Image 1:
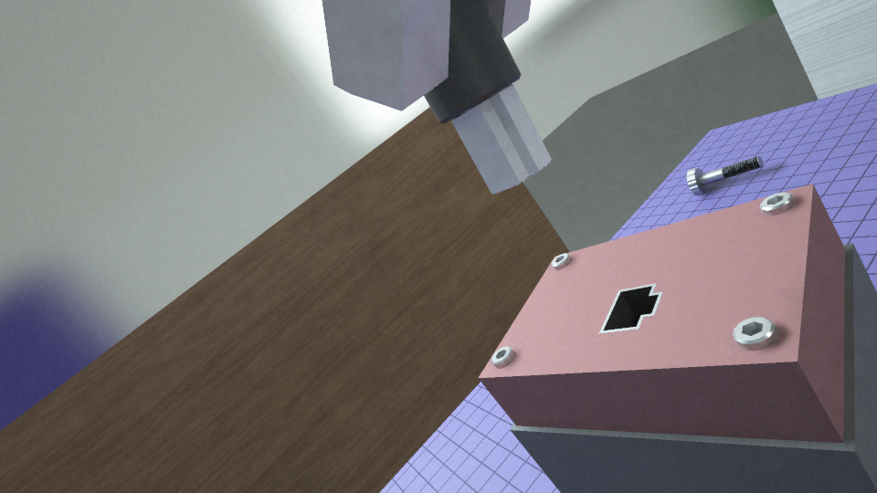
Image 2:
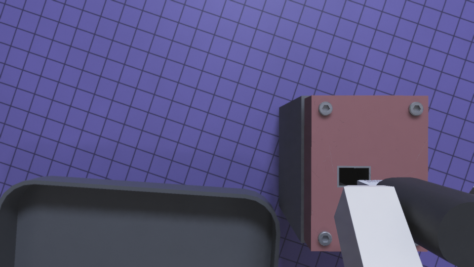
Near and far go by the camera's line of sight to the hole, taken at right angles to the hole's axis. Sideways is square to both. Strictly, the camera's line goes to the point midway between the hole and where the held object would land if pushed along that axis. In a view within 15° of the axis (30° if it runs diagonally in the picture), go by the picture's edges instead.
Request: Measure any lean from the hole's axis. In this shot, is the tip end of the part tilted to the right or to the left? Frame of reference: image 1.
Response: It's tilted to the left.
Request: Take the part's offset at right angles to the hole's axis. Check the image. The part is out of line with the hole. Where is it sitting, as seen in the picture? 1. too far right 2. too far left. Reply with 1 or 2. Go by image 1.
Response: 2
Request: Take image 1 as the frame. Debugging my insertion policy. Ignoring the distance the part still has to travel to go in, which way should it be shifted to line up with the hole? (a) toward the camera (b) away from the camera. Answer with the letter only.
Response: b
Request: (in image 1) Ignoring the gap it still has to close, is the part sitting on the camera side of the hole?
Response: Yes
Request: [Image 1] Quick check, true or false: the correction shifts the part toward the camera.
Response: False
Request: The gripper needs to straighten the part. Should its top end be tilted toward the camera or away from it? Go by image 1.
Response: toward
